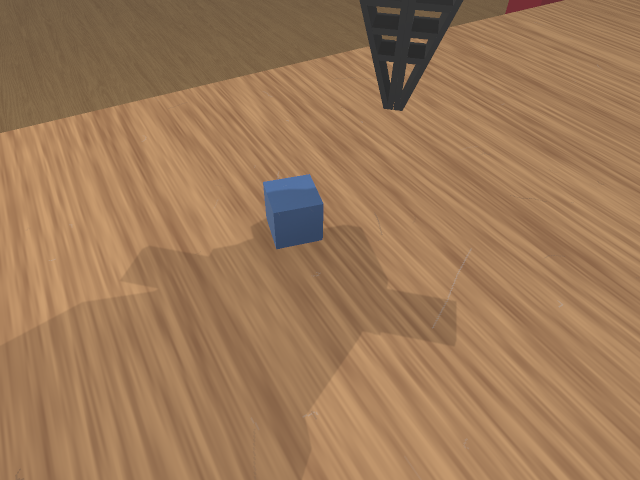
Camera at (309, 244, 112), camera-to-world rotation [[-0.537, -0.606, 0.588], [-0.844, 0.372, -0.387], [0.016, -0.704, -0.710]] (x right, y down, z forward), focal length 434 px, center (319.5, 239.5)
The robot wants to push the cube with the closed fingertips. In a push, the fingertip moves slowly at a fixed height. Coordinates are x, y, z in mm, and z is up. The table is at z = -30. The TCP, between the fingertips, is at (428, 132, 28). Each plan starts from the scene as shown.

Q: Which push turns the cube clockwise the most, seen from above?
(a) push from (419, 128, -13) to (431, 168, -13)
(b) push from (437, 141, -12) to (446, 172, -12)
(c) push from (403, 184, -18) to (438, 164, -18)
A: (a)
